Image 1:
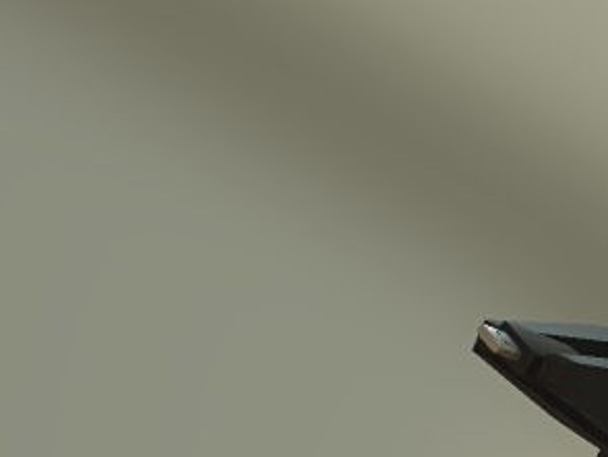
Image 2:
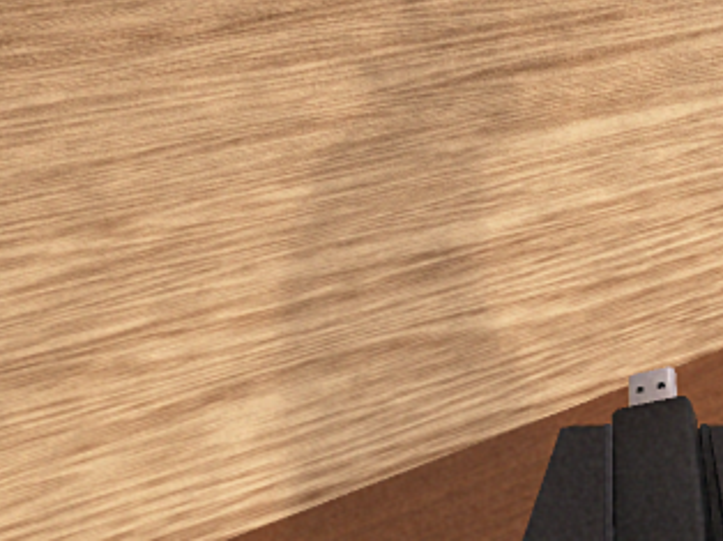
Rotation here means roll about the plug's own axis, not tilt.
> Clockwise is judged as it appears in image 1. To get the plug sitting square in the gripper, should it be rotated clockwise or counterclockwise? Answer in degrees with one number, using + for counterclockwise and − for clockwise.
18
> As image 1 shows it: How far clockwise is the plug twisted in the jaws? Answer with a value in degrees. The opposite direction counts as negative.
18
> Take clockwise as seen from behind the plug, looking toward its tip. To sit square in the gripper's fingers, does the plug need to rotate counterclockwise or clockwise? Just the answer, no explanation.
clockwise
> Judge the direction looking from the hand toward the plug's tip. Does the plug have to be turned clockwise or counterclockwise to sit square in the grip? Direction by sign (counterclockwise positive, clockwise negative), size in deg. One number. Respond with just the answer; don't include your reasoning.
-18
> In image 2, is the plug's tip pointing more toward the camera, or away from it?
away
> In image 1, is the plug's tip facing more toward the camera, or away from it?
toward
